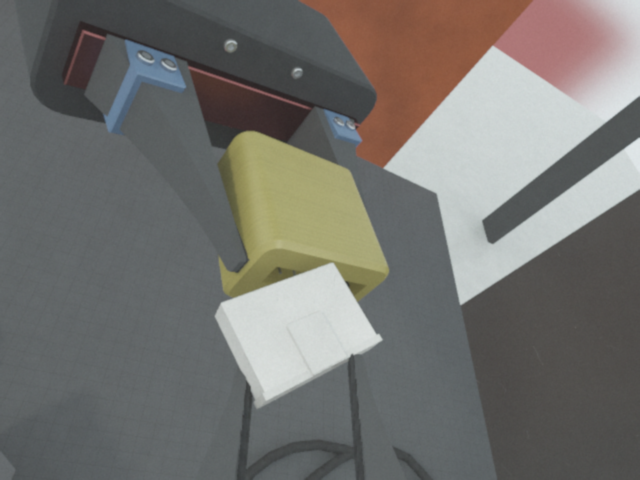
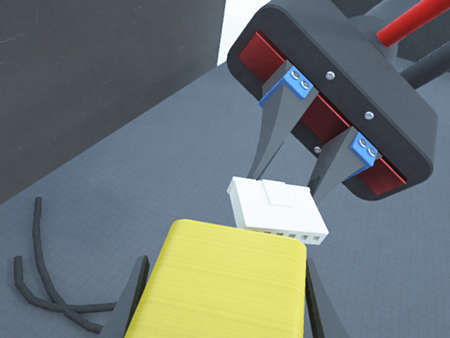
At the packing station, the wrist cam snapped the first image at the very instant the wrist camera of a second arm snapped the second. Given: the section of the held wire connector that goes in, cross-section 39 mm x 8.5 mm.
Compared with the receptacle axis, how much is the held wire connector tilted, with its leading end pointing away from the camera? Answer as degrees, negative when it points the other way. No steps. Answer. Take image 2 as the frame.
-1
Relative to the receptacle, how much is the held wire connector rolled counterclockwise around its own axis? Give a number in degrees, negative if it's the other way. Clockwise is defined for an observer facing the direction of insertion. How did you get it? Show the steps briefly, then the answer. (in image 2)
Across its leading end, its midline runs from [242, 232] to [324, 239]
Matched to the receptacle, that would run from [240, 241] to [329, 230]
So it's rolled about 18° counterclockwise
Answer: 18
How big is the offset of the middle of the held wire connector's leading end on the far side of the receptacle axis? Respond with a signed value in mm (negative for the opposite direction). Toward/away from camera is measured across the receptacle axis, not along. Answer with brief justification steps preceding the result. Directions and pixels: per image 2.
Image 2: leading end at [285, 236], receptacle at [233, 246]
Image 1: leading end at [276, 287], receptacle at [317, 283]
Let g be the gap along the axis, d the offset away from image 2's camera, and s the offset to the right in image 2
s ≈ 20.7 mm
In image 2 it looks 9.5 mm out along the axis: 0.83 g - 0.56 d + 0.05 s = 9.5
In image 1 it looks -2.4 mm out along the axis: 0.86 g + 0.36 d - 0.35 s = -2.4
Solving: g = 7.4 mm, d = -4.2 mm
Answer: -4.2
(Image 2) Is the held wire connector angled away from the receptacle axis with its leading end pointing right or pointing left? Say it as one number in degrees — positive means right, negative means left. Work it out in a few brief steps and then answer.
Leading end at [285, 236]
20 mm back along its center line: [273, 201]
If it were straight, that would be at [288, 201]
The difference has a component of 15.2 px left
At about 2.17 px/mm, that's 15.2 / 2.17 = 7.0 mm
Its rear end leans asin(7.0 / 20) = 20° that way, so its leading end points right
Answer: 20
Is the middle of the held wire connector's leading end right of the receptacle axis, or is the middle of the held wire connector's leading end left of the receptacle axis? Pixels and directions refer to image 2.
Right
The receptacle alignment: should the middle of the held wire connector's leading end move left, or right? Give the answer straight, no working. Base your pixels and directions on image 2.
Left
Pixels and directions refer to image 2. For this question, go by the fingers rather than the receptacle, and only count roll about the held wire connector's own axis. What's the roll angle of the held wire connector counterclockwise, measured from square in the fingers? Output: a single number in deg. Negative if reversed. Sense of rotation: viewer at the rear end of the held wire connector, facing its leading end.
-23
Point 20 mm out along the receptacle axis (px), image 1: [332, 336]
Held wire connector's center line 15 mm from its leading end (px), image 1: [300, 330]
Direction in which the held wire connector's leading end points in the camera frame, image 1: [-0.49, -0.82, 0.30]
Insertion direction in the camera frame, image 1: [-0.24, -0.79, 0.56]
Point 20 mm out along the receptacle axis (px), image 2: [241, 211]
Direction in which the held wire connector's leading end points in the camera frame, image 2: [0.15, 0.67, -0.73]
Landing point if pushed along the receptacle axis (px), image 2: [283, 250]
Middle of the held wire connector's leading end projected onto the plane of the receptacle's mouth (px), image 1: [272, 267]
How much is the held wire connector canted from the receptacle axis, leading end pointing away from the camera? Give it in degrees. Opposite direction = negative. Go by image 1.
-15
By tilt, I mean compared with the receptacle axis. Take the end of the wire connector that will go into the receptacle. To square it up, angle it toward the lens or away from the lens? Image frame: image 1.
Away from the lens
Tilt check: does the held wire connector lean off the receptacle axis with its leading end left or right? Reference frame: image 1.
Left
